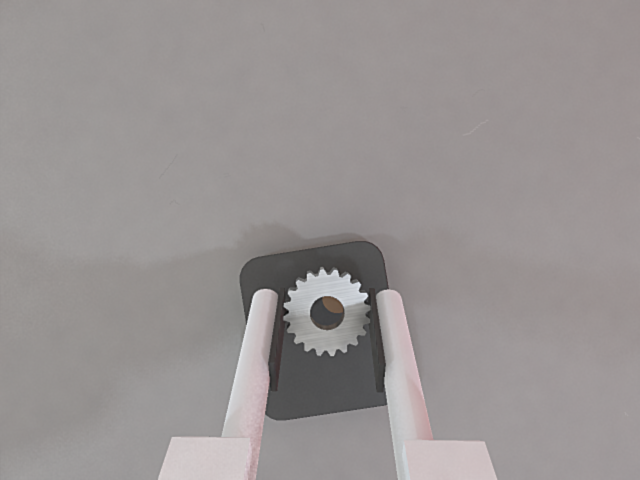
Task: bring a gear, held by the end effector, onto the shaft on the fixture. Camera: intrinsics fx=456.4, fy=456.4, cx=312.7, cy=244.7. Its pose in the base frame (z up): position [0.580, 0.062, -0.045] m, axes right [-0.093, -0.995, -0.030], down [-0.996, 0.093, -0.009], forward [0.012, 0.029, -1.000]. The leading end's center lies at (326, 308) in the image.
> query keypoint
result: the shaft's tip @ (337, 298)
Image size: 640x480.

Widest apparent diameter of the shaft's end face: 30 px
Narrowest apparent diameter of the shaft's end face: 30 px
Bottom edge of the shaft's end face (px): (337, 313)
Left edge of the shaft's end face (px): (322, 298)
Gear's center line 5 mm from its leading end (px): (326, 311)
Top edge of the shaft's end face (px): (337, 283)
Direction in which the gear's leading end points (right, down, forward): [-0.02, -0.08, 1.00]
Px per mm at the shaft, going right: 2.4
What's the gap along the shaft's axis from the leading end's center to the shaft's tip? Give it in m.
Hard to tell from nearly end-on: probably 0.000 to 0.011 m. A look from the side would settle it.
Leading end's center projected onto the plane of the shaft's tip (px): (326, 307)
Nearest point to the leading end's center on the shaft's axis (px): (337, 299)
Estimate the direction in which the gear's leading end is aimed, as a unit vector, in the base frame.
[0.09, 0.04, -0.99]
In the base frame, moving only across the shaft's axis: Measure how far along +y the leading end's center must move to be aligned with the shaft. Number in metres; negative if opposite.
-0.005
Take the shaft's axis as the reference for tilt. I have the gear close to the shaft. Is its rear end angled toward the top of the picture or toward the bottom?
Bottom
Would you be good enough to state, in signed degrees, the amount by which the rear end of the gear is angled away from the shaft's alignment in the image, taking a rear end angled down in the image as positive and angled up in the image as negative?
+5°
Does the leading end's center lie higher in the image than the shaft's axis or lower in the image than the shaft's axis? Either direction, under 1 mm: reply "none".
Lower
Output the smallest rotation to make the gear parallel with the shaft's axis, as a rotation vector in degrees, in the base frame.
[-2, 5, 0]
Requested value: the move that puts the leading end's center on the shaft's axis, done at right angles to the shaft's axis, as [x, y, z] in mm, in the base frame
[3.4, -4.9, 0.0]
